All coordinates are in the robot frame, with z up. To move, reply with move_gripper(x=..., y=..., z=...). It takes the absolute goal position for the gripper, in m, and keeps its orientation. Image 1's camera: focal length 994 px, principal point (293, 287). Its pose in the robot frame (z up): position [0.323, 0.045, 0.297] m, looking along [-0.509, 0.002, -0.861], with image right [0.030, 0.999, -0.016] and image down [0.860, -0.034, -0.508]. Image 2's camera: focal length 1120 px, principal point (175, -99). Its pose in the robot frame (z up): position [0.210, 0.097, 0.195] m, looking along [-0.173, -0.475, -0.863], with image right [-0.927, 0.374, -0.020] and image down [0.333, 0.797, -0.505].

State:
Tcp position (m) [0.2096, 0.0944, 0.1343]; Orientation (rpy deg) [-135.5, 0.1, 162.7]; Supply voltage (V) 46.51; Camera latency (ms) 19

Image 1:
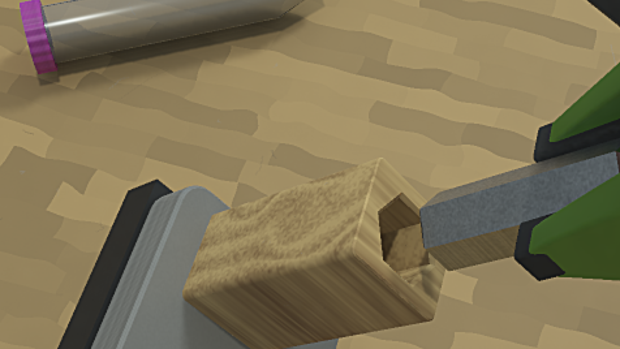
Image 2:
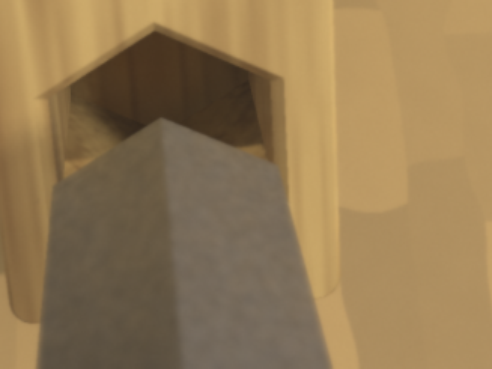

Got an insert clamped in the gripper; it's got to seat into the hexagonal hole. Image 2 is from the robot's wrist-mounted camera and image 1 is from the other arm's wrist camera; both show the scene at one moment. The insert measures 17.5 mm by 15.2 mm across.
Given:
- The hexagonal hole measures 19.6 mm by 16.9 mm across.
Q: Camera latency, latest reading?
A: 19 ms
